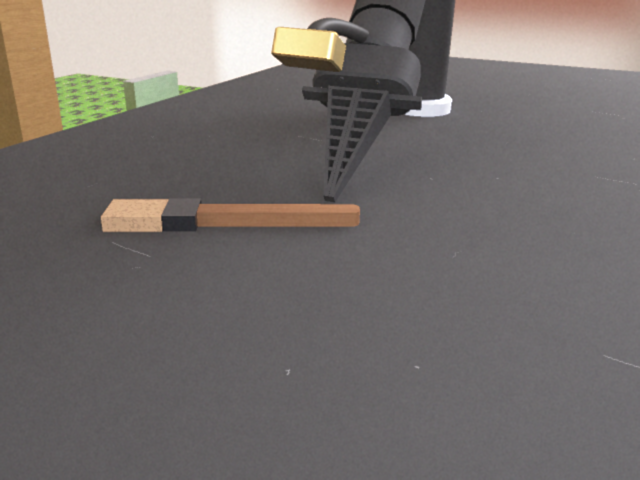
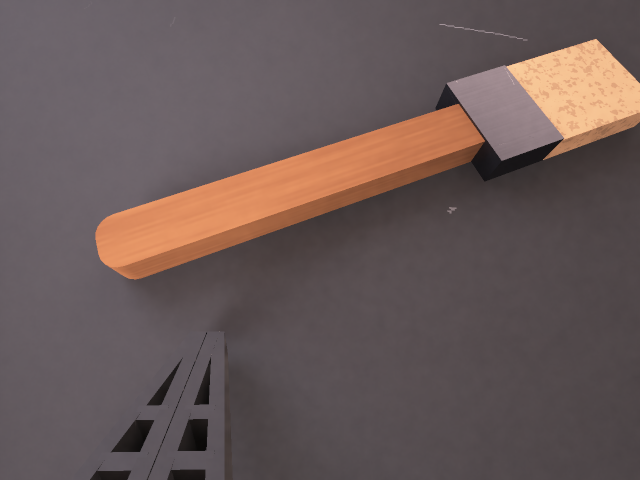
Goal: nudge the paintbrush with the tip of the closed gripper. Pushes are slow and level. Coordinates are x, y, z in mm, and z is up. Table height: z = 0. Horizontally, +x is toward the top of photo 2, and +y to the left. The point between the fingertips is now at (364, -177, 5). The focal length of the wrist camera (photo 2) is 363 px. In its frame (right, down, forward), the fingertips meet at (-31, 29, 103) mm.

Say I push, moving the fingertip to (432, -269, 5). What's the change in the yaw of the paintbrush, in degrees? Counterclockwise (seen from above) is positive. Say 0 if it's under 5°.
0

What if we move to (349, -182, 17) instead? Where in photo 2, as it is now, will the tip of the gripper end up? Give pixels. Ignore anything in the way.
(208, 403)
